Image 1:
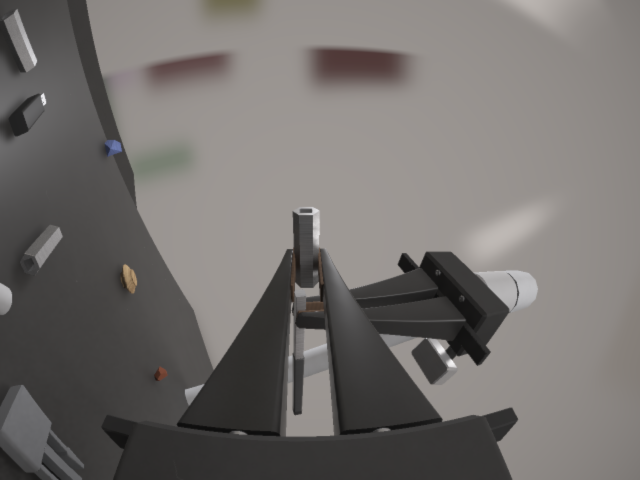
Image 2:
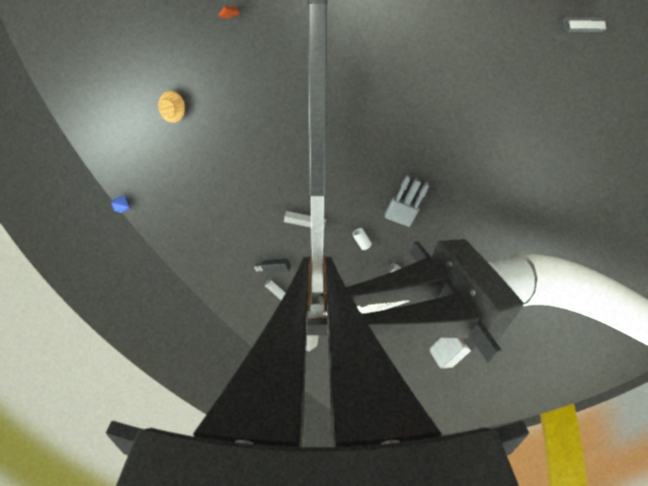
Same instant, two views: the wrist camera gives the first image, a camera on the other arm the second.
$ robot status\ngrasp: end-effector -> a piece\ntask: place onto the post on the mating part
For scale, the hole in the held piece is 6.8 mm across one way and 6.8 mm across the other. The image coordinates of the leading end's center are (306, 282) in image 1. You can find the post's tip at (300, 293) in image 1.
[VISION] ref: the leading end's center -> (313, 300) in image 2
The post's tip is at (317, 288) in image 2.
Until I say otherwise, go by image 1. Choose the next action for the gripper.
Tilt the piece's rear end 3° to the right and 6° nearer to the camera, pivoting on its leading end. Twist it 14° anticlockwise, as seen from its rear end. Move the piece 3.9 mm to the left and 3.4 mm nearer to the camera. Then slide it straight on.
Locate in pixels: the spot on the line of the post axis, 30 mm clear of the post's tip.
(301, 251)
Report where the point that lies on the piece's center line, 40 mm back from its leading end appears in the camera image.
(306, 220)
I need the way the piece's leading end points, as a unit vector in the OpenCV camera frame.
[0.00, 0.91, 0.42]
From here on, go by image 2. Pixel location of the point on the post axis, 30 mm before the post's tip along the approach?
(317, 320)
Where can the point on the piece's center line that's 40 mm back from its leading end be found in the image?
(307, 338)
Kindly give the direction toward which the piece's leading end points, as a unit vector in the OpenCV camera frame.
[0.11, -0.82, -0.56]
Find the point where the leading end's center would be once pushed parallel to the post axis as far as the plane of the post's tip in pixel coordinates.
(313, 293)
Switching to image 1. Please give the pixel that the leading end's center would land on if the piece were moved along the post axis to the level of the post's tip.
(306, 289)
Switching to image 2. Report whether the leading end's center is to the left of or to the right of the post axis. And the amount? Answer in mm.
Left, 2.3 mm
